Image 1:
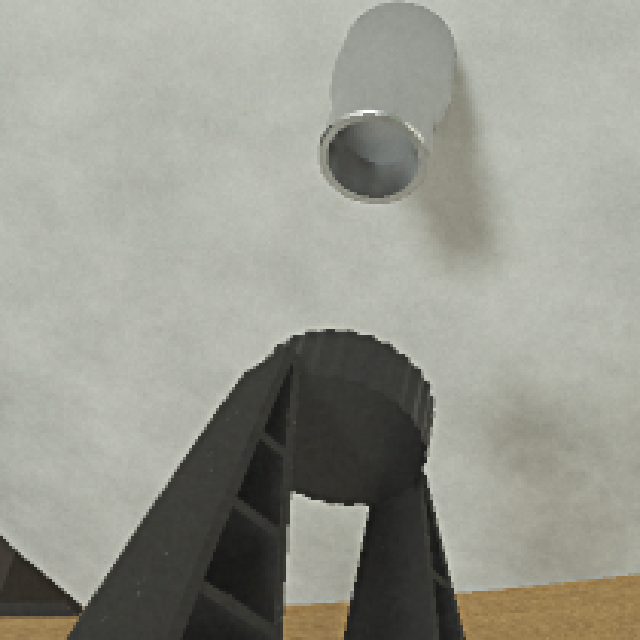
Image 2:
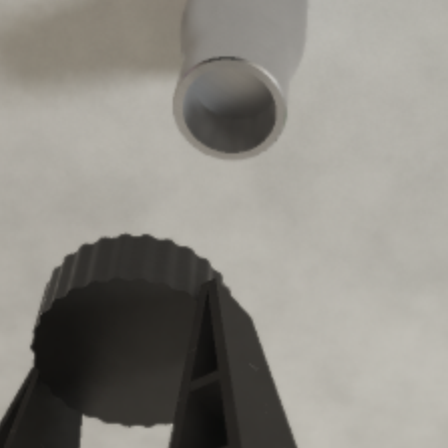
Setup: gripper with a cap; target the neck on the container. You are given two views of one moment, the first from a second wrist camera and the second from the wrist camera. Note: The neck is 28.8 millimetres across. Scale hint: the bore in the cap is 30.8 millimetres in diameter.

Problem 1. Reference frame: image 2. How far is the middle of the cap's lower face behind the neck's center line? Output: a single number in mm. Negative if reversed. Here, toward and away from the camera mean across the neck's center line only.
5
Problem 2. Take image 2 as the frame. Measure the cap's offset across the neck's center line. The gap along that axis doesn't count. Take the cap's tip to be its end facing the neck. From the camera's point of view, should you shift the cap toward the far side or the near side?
The near side
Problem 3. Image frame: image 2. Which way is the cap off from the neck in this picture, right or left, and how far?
Left, 10 mm
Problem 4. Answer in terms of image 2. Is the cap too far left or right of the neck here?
left
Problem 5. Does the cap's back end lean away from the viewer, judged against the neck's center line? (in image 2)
no
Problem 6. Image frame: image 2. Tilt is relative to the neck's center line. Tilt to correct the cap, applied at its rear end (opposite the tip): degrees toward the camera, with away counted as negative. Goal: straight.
-3°
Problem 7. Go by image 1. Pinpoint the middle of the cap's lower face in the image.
(345, 399)
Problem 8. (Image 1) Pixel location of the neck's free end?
(372, 160)
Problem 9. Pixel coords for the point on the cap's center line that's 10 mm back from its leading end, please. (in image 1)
(335, 435)
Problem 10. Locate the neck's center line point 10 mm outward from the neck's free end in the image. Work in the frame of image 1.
(367, 181)
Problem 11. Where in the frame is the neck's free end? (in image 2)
(229, 112)
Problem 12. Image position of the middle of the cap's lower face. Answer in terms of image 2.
(140, 312)
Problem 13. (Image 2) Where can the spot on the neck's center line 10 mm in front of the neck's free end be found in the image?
(225, 132)
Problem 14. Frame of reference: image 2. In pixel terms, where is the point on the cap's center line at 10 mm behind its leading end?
(135, 348)
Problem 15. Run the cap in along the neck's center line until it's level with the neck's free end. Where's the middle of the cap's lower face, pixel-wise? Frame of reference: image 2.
(188, 119)
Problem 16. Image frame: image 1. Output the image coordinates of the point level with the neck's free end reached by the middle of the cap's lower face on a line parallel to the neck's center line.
(385, 193)
